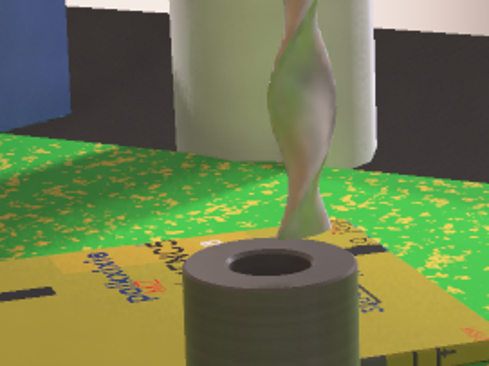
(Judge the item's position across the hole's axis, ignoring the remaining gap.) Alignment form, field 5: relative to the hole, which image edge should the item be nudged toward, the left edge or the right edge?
Left edge
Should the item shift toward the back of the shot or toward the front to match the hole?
Toward the back
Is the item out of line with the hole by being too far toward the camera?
Yes
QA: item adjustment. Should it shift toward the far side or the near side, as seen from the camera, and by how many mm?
Far side, 4 mm
